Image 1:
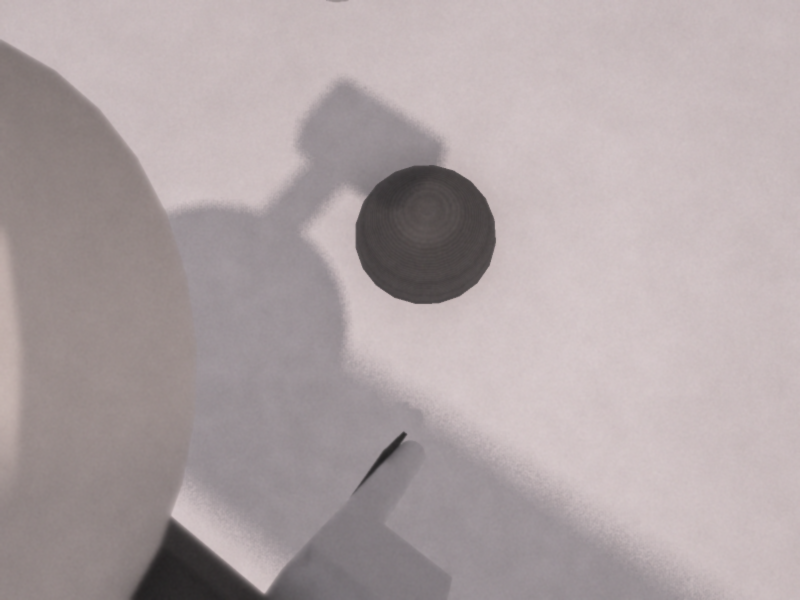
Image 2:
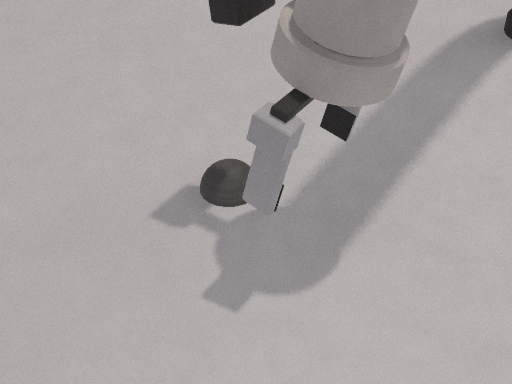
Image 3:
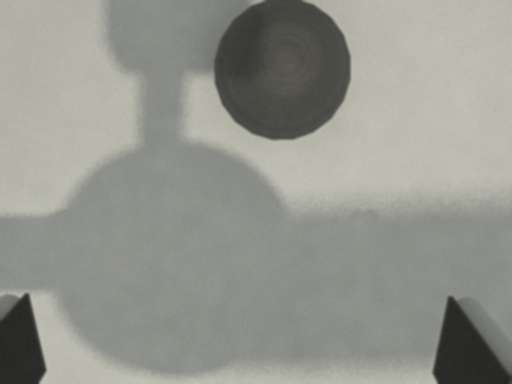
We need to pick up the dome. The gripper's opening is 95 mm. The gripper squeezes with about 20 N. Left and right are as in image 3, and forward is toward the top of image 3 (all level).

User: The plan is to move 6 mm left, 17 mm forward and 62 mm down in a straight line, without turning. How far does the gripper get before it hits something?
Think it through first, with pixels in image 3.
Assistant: Path of the gripper's tip: (239, 334) to (231, 218)
Height above the table: 55 mm to -7 mm
After 56 mm, a finger hits the table at (363, 257).
Answer: About 56 mm
